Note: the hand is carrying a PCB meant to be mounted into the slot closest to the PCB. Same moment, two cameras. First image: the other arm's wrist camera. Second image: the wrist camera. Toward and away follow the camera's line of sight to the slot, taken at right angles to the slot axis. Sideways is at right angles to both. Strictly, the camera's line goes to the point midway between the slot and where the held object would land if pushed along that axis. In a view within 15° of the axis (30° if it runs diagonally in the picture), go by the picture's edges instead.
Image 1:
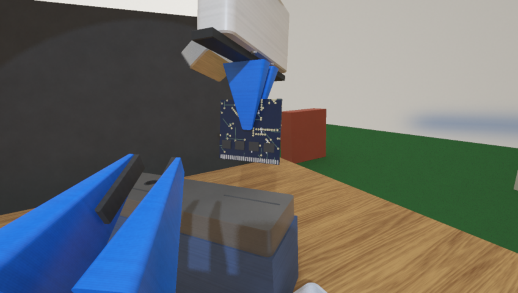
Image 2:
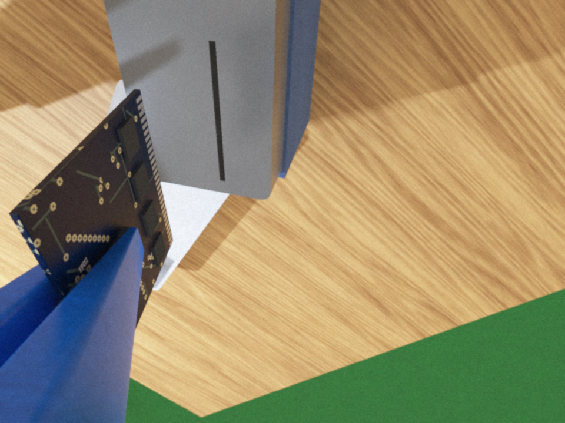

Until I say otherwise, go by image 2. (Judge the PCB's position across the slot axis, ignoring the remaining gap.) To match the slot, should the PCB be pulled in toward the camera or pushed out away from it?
Pulled in

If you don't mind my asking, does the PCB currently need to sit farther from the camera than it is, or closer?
closer

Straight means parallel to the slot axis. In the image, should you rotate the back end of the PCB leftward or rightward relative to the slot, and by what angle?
Leftward, 8°

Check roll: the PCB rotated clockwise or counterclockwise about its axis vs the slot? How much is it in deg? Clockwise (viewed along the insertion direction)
0 deg
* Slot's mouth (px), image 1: (250, 199)
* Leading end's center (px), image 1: (247, 161)
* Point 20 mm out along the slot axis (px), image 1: (248, 179)
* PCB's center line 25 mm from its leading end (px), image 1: (248, 133)
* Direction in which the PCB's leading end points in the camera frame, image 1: [-0.04, 1.00, 0.09]
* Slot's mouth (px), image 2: (217, 119)
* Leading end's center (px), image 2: (157, 176)
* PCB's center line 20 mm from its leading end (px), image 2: (134, 215)
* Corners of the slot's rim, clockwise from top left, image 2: (208, 40), (215, 41), (225, 181), (219, 180)
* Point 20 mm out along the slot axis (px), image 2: (197, 142)
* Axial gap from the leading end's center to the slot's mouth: 40 mm
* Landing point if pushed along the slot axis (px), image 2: (205, 125)
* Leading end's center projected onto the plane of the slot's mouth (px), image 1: (250, 202)
